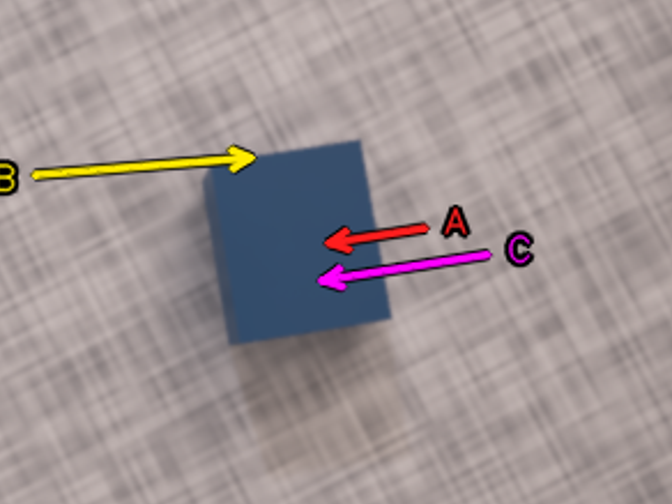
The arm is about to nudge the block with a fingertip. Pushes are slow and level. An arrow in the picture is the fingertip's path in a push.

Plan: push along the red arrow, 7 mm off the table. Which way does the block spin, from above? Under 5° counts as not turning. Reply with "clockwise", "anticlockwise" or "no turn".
no turn
